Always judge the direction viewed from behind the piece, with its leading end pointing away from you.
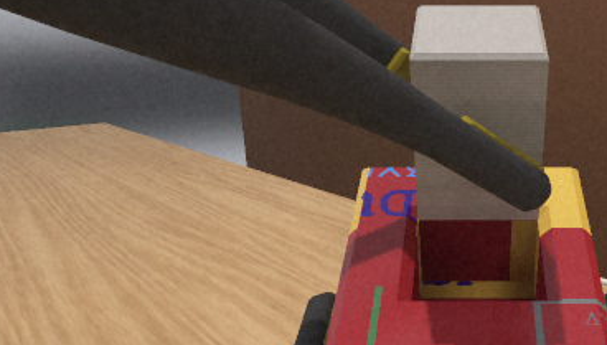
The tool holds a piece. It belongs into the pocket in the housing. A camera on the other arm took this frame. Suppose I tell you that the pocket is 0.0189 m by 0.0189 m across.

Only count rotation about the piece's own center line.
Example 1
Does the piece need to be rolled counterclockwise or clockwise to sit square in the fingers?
Counterclockwise
